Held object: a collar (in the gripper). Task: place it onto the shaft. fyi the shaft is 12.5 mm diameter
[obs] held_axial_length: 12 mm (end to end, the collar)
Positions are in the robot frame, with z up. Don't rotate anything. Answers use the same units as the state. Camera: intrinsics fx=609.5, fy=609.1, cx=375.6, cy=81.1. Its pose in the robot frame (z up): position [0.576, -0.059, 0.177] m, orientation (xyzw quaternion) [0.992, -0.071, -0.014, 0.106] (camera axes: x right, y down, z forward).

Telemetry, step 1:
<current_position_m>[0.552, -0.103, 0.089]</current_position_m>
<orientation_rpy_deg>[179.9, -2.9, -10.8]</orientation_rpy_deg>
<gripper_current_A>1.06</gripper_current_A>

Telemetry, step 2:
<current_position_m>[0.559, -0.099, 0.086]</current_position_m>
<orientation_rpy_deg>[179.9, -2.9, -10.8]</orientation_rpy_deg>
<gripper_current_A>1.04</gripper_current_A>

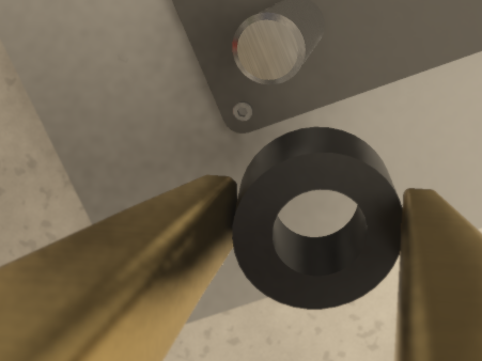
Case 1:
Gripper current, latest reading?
1.04 A
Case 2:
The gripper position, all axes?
[0.559, -0.099, 0.086]
